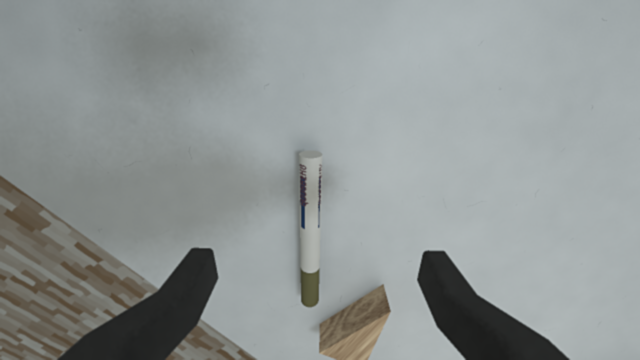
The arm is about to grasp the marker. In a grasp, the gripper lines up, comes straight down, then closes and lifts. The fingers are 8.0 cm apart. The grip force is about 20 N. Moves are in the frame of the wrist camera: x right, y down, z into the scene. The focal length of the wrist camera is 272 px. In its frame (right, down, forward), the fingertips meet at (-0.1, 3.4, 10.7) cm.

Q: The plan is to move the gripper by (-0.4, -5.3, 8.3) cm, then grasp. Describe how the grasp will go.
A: It's held firmly, and lifts cleanly.

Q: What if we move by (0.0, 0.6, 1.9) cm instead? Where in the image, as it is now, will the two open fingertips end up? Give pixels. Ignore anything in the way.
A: (231, 264) and (404, 266)

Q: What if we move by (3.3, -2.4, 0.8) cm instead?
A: (301, 200) and (490, 203)
